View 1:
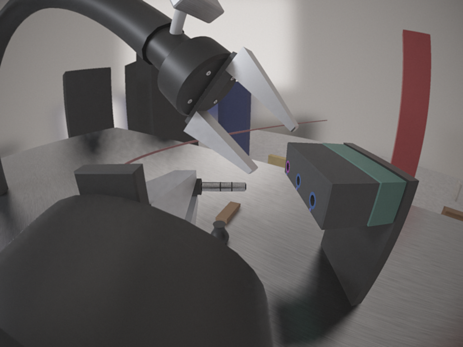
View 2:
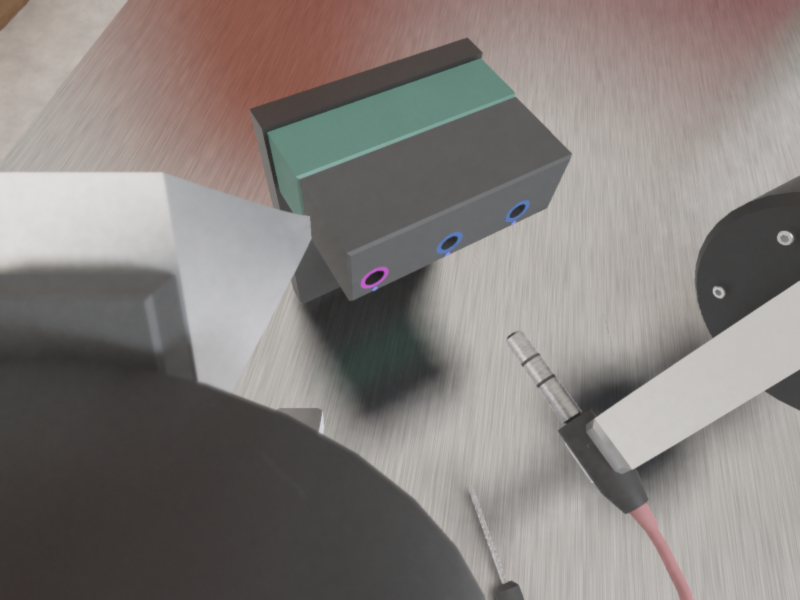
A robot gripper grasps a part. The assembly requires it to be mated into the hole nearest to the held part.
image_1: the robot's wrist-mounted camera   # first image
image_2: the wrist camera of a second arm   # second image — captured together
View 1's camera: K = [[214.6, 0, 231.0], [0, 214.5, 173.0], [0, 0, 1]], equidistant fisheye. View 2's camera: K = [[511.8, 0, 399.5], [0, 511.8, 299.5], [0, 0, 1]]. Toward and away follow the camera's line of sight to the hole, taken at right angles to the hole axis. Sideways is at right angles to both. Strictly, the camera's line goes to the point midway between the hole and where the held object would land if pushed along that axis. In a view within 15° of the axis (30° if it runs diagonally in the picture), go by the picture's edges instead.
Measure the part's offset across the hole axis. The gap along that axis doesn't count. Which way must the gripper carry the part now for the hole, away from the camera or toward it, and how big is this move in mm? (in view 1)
Toward the camera, 1.5 mm.
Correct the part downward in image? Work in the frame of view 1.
No
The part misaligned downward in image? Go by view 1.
Yes
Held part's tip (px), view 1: (246, 186)
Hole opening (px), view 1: (298, 180)
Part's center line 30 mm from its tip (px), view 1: (201, 186)
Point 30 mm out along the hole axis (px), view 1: (255, 180)
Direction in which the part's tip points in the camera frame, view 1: [1.00, 0.00, 0.00]
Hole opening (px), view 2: (449, 242)
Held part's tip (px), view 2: (512, 334)
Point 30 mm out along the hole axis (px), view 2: (503, 314)
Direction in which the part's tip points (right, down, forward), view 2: [-0.49, -0.78, 0.39]
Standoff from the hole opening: 35.8 mm
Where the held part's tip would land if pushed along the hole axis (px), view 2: (448, 249)
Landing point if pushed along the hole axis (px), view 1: (297, 186)
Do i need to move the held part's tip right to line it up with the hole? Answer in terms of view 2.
Yes
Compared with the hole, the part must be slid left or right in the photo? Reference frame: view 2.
Right
